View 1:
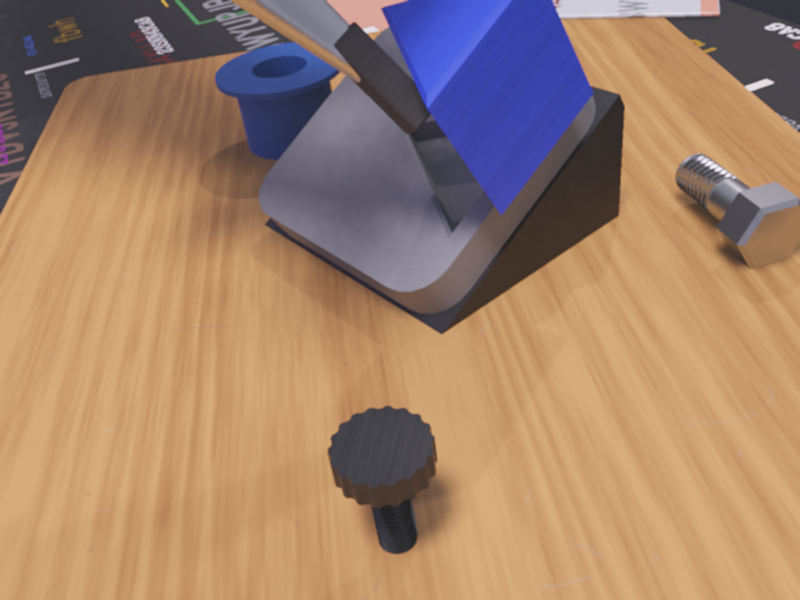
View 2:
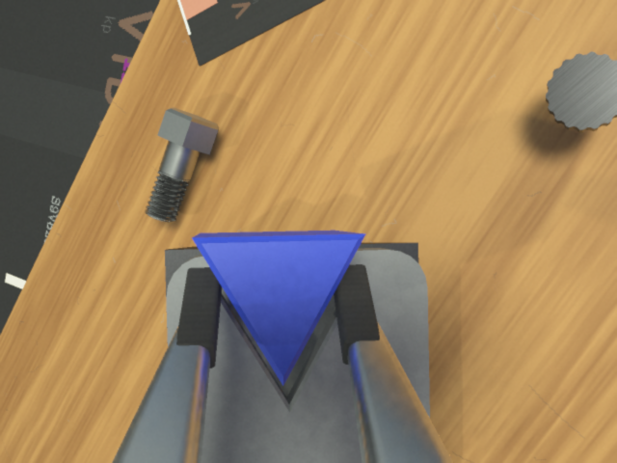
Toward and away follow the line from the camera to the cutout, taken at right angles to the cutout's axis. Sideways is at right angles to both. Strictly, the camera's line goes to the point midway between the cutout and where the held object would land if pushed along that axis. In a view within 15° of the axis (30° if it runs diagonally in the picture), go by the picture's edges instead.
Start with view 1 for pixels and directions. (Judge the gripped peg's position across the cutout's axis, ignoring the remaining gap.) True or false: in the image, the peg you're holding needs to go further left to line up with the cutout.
True
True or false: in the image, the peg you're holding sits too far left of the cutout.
False
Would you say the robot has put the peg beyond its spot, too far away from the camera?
No
